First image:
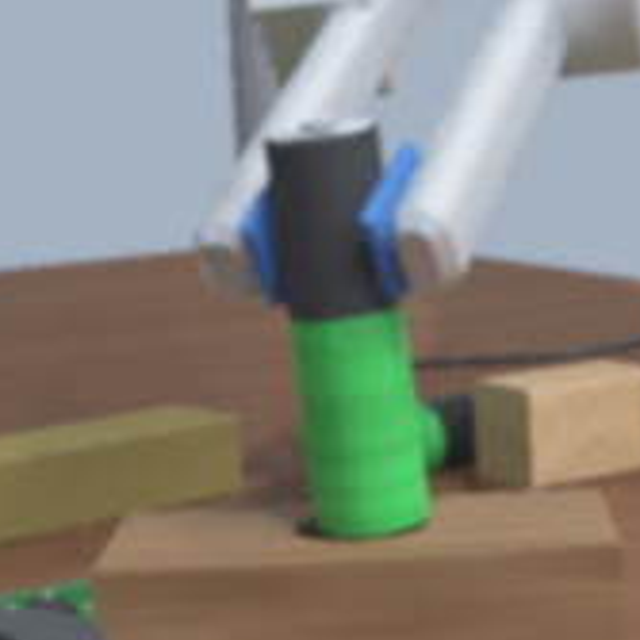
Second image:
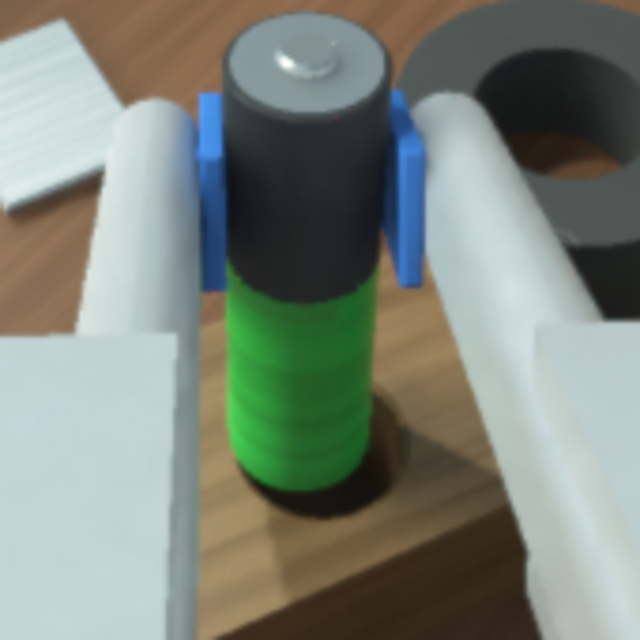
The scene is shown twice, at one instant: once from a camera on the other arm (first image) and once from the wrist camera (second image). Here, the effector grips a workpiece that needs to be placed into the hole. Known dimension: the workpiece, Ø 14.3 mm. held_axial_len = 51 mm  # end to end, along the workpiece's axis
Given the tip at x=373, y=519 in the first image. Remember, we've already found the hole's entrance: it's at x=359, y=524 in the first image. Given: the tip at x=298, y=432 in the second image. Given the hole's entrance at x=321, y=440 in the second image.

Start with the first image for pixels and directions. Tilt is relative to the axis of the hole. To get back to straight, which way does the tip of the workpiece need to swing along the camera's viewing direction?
Toward the camera

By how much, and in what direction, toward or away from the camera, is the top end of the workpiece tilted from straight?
4° toward the camera

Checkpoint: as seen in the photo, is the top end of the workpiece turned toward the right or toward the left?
left

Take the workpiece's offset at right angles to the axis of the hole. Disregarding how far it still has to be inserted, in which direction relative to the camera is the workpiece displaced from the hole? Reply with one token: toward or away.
toward
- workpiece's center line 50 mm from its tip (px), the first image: x=319, y=129
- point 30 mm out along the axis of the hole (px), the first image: x=344, y=293
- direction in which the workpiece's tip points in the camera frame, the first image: [0.14, 0.95, 0.30]
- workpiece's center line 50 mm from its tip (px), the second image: x=307, y=61
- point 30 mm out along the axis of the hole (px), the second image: x=320, y=263
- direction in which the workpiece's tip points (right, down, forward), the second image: [0.01, 0.80, 0.60]
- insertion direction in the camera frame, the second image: [0.05, 0.74, 0.67]
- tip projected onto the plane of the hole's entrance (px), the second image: x=298, y=436
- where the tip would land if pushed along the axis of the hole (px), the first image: x=374, y=526
